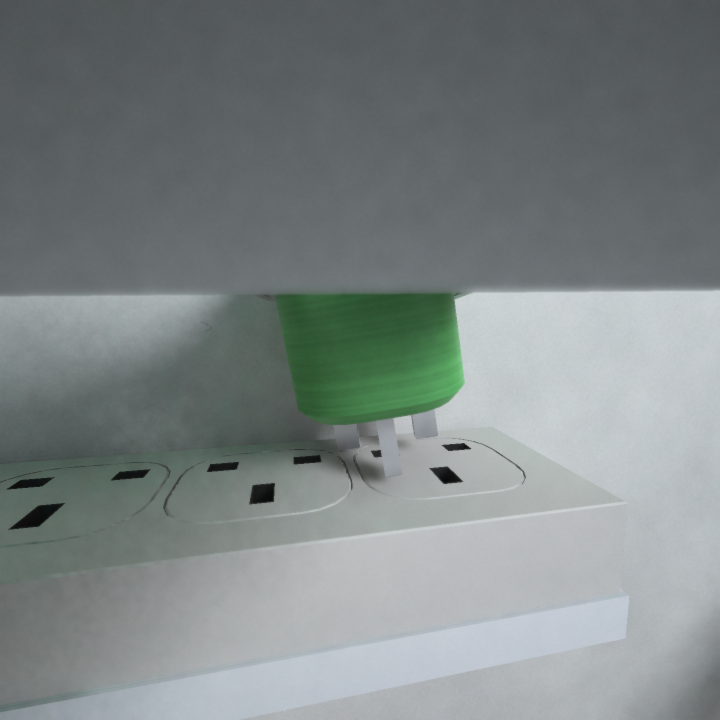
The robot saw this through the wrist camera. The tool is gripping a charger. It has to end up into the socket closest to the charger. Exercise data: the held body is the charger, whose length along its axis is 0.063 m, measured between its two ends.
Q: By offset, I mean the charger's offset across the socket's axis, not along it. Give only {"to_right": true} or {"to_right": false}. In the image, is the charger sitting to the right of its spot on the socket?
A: {"to_right": false}
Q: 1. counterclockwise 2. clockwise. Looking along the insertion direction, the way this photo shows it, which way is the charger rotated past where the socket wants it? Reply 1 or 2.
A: 2
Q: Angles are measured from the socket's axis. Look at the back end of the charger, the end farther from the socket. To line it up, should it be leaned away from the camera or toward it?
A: Away
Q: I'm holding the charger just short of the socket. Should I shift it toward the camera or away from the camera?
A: I should shift it away from the camera.
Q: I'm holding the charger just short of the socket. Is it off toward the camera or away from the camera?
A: It's off toward the camera.
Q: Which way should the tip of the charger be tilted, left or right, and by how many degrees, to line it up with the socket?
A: Left, 9 degrees
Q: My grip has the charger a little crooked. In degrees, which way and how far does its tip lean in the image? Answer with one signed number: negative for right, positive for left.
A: -9°
